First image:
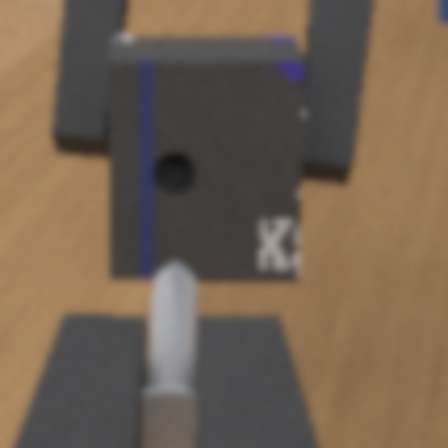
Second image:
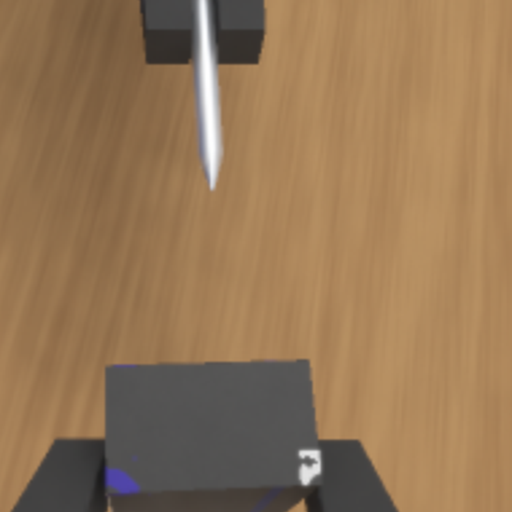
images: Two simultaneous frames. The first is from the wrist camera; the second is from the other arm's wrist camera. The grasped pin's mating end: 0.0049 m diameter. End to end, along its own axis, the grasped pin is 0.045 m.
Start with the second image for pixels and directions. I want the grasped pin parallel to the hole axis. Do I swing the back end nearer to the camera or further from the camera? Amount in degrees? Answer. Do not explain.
0°

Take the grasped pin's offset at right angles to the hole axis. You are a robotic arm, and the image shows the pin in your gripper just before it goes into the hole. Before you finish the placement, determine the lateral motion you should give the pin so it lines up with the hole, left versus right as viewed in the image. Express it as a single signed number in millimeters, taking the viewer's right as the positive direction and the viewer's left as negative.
+0.7 mm

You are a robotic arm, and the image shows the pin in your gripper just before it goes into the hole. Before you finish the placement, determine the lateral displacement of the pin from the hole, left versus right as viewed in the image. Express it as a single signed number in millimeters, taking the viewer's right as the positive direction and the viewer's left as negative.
-0.7 mm

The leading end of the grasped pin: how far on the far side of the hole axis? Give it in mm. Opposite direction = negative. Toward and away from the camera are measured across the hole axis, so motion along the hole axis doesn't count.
-0.1

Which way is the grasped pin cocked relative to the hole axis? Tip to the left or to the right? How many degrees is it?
0°
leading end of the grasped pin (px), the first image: [176, 263]
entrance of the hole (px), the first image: [174, 173]
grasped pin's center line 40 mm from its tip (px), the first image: [169, 420]
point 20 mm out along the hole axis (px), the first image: [172, 217]
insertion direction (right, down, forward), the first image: [0.01, -0.20, 0.98]
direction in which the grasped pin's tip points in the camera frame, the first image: [0.01, -0.20, 0.98]
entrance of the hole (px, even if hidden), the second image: [228, 392]
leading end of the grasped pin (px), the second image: [212, 190]
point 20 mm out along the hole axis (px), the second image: [221, 278]
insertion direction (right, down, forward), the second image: [0.05, 0.92, -0.38]
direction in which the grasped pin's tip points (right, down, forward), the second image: [0.05, 0.92, -0.38]
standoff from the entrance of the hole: 37.0 mm
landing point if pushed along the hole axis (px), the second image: [224, 392]
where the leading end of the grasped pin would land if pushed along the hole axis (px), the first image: [179, 173]
